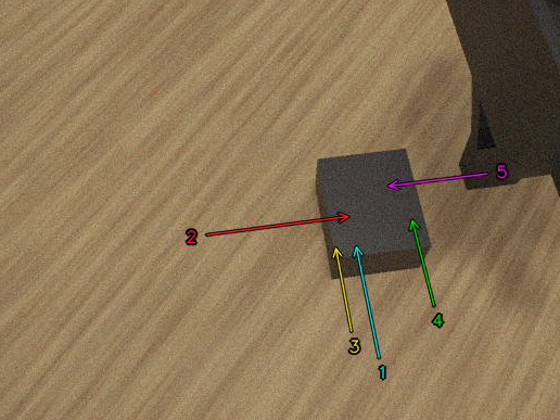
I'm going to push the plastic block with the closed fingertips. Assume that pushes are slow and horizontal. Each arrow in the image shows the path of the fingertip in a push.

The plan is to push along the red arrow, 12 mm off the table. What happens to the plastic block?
It slides along with almost no turn.
